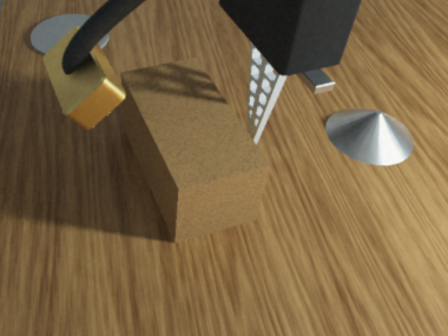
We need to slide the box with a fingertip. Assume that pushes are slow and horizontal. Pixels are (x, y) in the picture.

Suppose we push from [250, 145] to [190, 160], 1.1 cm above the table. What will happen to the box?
It slides along with almost no turn.
